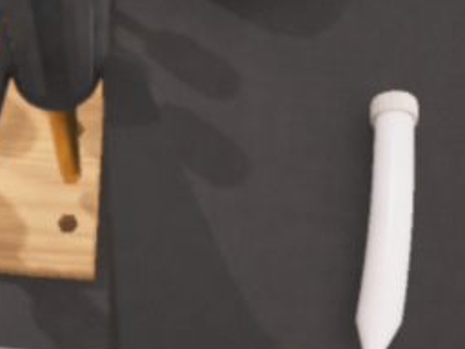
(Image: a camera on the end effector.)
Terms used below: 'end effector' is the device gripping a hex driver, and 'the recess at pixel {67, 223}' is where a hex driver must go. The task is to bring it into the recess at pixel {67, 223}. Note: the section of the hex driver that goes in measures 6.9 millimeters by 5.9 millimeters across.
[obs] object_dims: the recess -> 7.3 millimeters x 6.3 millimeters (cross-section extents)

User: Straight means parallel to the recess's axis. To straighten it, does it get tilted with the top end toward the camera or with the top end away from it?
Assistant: Top away
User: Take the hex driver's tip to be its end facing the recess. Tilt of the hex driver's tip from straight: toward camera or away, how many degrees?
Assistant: Away, 2°
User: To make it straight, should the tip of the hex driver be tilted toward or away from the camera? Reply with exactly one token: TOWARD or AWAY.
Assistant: TOWARD
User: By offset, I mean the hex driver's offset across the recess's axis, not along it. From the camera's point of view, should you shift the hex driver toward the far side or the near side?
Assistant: The near side
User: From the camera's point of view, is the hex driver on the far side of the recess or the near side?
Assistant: The far side
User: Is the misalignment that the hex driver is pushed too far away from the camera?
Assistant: Yes
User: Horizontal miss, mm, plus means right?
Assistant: 2.2 mm
